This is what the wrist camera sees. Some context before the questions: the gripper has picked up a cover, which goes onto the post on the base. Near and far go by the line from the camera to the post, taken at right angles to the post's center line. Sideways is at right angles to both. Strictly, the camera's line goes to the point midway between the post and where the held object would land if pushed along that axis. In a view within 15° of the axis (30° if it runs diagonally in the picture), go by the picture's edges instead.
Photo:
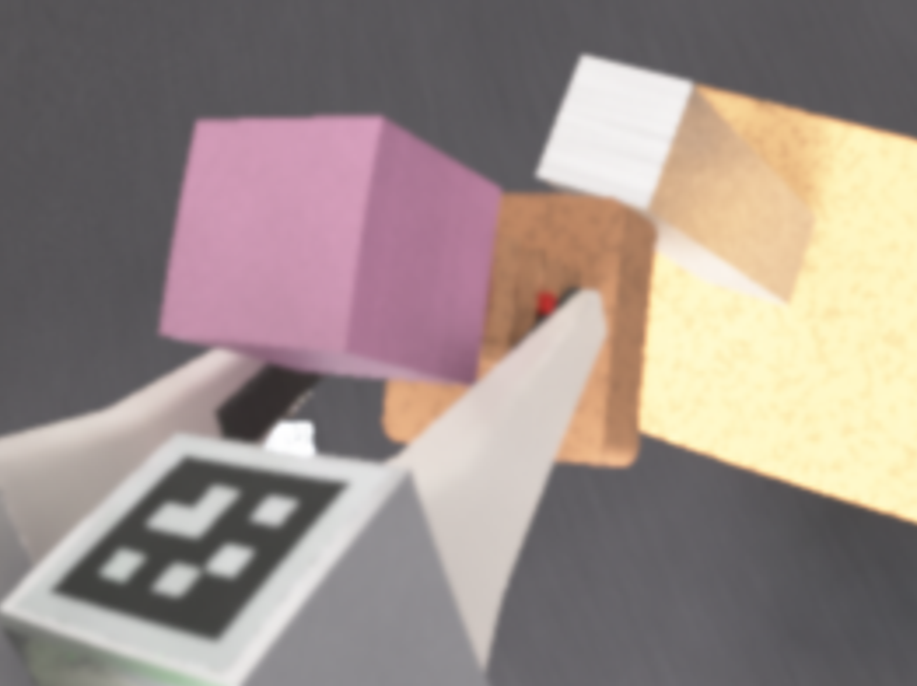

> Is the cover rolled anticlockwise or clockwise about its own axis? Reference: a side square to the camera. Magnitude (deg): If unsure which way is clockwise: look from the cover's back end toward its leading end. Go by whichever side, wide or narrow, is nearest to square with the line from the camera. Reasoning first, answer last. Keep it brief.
Across its leading end, its midline runs from [528, 456] to [553, 217]
Square to the camera, that would run from [503, 450] to [578, 221]
So it's rolled about 14° anticlockwise
Answer: Anticlockwise, 14°
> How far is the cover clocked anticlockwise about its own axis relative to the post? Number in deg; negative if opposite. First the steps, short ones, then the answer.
Across its leading end, its midline runs from [528, 456] to [553, 217]
Matched to the post, that would run from [503, 450] to [577, 221]
So it's rolled about 14° anticlockwise
Answer: 14
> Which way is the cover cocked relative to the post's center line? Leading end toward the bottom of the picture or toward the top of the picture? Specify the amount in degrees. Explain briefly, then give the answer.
Leading end at [539, 335]
30 mm back along its center line: [390, 279]
If it were straight, that would be at [390, 280]
The difference has a component of 0.7 px toward the top of the picture
At about 11.18 px/mm, that's 0.7 / 11.18 = 0.1 mm
Its back end leans asin(0.1 / 30) = 0° that way
Answer: 0°
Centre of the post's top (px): [613, 129]
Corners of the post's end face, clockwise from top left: [582, 56], [692, 83], [647, 208], [536, 175]
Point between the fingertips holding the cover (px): [474, 301]
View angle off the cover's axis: 29°
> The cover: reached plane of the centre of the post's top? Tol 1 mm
Yes
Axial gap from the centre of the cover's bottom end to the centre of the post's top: 0.2 mm
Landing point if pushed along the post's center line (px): [540, 335]
